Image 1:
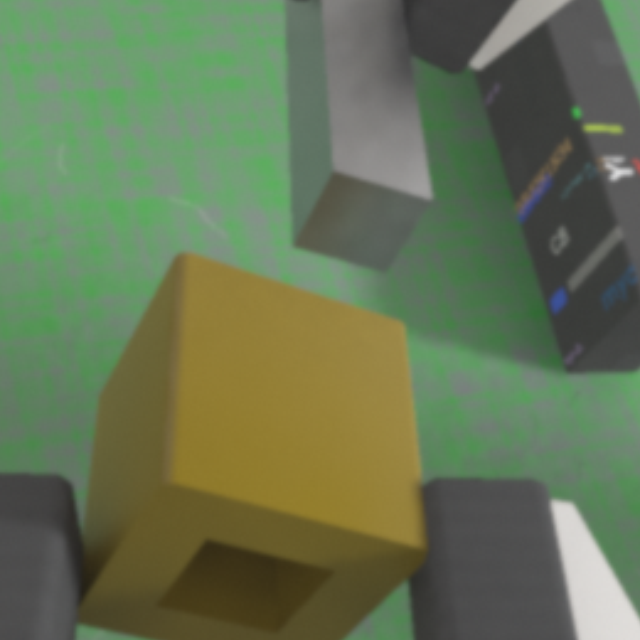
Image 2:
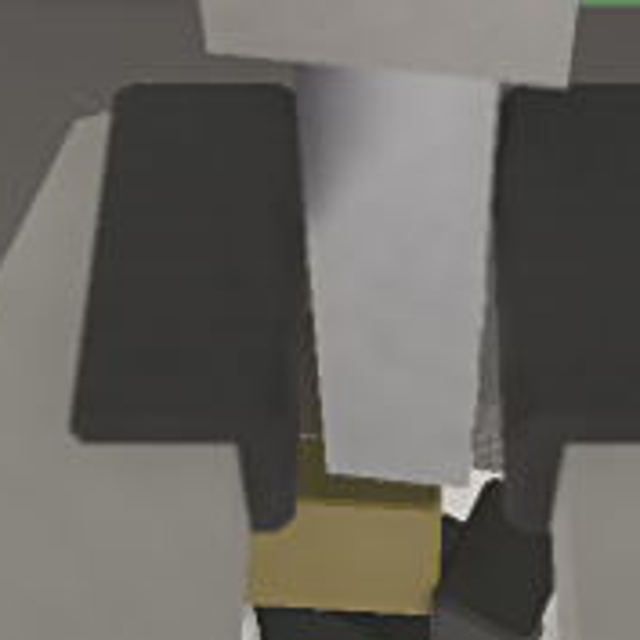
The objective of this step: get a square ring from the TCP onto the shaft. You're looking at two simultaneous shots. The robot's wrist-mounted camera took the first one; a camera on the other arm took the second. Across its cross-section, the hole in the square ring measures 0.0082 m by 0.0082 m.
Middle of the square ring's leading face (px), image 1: x=246, y=361
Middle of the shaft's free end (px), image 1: x=360, y=224
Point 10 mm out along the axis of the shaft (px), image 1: x=369, y=323
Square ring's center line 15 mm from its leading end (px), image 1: x=244, y=543
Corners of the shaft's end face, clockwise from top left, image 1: x=333, y=170, x=432, y=200, x=386, y=273, x=292, y=246
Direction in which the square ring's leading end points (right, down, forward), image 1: [0.01, -0.75, 0.66]
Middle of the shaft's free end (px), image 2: x=406, y=414
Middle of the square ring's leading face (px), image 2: x=316, y=373
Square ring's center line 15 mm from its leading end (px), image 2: x=323, y=471
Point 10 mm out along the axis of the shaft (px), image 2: x=405, y=486
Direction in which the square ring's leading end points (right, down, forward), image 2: [0.00, -0.65, -0.76]
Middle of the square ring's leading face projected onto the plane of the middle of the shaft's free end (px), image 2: x=309, y=296
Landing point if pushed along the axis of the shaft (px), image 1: x=246, y=262
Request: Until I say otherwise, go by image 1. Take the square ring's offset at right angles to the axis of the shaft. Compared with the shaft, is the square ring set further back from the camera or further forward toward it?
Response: Further back
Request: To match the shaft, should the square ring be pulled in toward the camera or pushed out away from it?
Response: Pulled in
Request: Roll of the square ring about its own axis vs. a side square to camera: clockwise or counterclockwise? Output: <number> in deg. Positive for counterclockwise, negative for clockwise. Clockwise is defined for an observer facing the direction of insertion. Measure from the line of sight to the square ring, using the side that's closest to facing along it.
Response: -24
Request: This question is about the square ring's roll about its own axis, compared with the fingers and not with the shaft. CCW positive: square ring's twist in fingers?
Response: -24°
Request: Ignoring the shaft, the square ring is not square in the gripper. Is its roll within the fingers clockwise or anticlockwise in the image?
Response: Clockwise
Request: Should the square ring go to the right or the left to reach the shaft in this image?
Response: The right
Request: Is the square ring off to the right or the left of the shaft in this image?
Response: The left
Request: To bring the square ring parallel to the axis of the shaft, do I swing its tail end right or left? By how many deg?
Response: 0 deg
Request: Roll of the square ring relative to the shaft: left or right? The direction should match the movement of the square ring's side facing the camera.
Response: Right
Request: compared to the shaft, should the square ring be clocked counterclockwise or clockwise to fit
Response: counterclockwise
